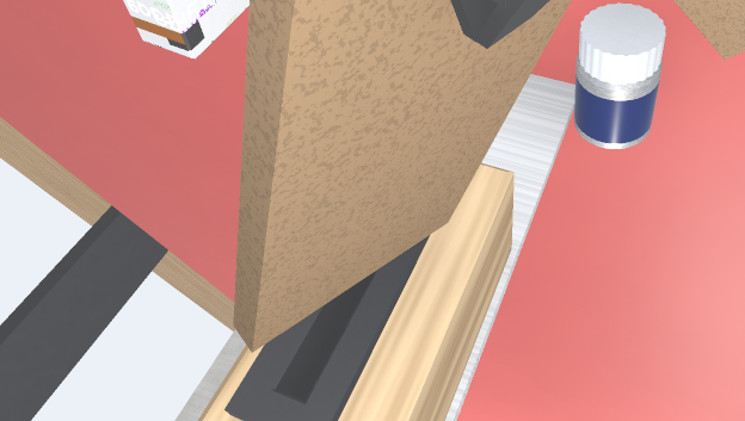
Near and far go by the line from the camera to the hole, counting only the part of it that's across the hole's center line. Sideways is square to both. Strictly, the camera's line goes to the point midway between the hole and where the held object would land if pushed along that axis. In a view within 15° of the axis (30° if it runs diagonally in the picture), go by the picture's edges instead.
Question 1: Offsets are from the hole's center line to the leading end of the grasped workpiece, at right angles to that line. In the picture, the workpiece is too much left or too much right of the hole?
Too much right
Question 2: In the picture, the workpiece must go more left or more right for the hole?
More left
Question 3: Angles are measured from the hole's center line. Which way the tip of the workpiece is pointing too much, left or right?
It points too much to the left.
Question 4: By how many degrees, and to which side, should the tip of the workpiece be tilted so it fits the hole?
17.7° to the right
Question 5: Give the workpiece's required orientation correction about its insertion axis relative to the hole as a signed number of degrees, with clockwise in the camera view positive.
-25.1°
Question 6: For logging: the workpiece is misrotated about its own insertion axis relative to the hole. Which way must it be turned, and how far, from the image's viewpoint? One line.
counterclockwise 25.1 degrees
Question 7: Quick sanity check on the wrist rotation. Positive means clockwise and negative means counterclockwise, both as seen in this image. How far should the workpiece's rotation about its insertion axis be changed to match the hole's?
-25.1°
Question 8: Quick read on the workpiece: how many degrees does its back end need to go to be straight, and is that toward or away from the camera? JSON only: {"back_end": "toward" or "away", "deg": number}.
{"back_end": "away", "deg": 9.5}
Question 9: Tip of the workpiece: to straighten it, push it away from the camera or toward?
Toward
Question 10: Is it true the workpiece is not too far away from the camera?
Yes
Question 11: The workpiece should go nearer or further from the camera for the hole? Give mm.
Further, 2 mm.
